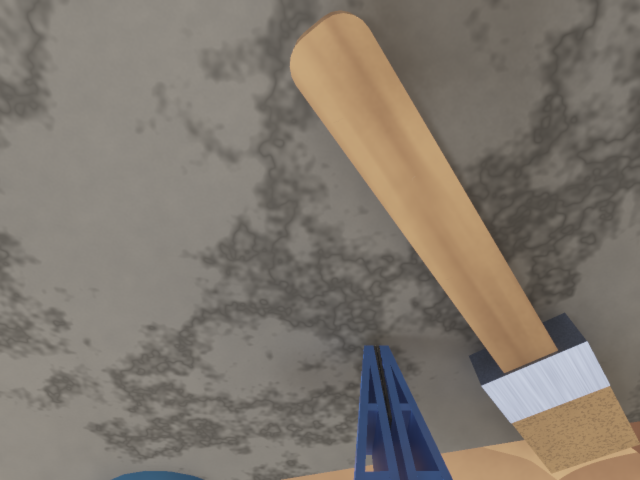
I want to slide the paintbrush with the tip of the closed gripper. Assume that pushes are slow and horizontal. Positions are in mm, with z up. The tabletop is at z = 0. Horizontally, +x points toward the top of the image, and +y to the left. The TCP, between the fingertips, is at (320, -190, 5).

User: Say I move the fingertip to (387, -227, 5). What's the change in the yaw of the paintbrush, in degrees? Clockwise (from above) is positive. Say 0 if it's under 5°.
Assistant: 23

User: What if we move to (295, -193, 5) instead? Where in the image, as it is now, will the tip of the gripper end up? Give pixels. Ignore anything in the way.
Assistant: (377, 405)
